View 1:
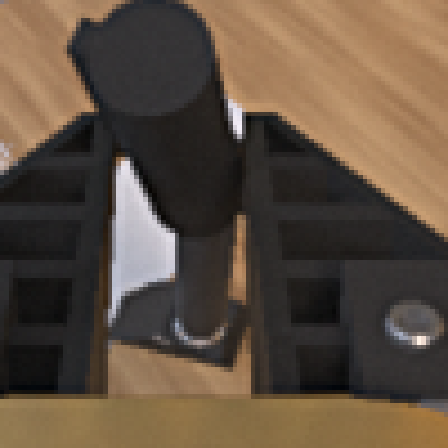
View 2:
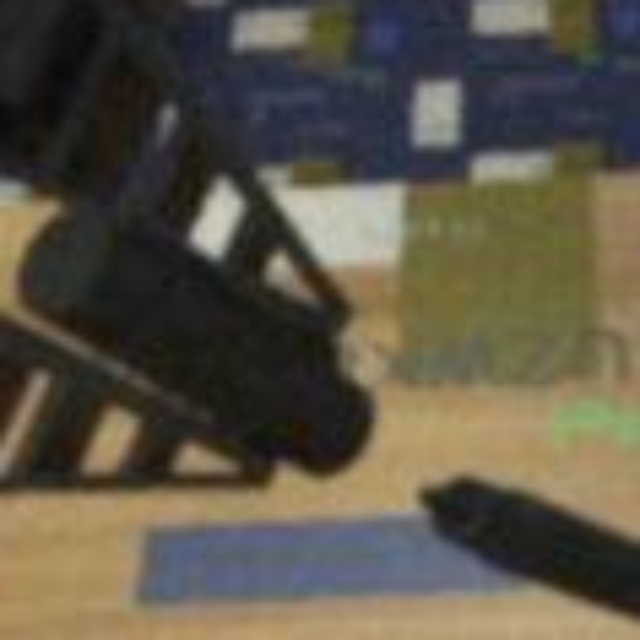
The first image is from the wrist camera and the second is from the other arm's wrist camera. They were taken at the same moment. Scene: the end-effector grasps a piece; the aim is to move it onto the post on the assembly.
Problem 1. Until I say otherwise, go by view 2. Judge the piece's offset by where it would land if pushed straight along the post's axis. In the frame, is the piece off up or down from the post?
up
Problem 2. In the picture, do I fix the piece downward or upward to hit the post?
Fix it downward in the picture.
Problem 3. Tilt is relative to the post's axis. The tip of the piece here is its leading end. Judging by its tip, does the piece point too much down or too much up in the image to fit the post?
down
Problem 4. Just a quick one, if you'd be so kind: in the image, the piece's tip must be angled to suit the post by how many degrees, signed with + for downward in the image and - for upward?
-7°
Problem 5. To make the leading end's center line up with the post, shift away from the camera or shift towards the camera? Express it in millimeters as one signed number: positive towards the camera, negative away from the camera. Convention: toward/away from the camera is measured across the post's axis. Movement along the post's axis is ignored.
9.1
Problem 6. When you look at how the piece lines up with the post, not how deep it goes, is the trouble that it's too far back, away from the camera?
Yes
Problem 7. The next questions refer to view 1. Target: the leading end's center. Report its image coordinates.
(197, 189)
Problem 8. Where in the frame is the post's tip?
(212, 134)
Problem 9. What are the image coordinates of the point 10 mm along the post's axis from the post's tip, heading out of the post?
(214, 106)
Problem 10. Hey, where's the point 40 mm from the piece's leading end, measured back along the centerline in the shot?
(151, 59)
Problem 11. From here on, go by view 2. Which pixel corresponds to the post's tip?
(426, 496)
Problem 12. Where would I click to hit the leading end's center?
(334, 430)
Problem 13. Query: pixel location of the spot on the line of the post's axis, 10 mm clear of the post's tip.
(366, 472)
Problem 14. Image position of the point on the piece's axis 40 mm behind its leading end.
(69, 265)
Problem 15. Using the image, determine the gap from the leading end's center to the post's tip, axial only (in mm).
7.7 mm
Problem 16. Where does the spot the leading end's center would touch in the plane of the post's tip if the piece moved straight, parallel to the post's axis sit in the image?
(380, 449)
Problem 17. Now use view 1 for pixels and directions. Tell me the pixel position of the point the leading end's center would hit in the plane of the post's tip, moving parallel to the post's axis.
(196, 208)
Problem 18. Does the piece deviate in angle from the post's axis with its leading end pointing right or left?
right
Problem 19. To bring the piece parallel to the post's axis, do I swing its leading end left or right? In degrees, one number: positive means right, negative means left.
-7
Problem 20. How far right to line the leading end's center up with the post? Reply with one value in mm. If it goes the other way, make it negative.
1.4
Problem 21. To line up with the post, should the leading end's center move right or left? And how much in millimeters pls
right, 1.4 mm
